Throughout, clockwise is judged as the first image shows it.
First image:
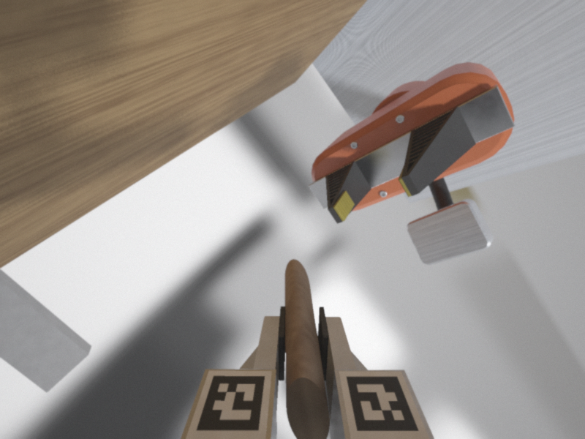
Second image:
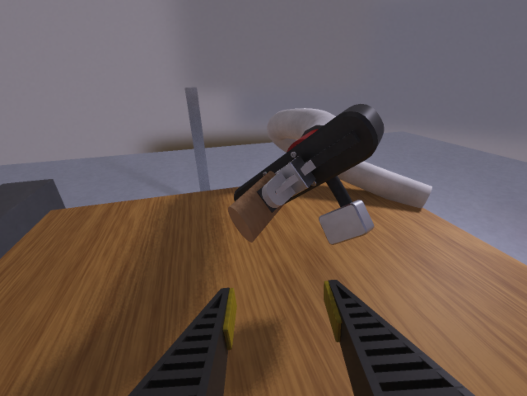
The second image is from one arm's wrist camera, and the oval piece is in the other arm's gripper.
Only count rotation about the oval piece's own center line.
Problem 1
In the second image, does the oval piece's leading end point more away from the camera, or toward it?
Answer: toward
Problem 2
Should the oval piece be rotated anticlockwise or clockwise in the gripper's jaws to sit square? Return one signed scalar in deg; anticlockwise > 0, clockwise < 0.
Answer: -9.1
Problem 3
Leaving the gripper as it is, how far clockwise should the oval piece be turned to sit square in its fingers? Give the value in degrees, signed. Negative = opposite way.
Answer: +9.1
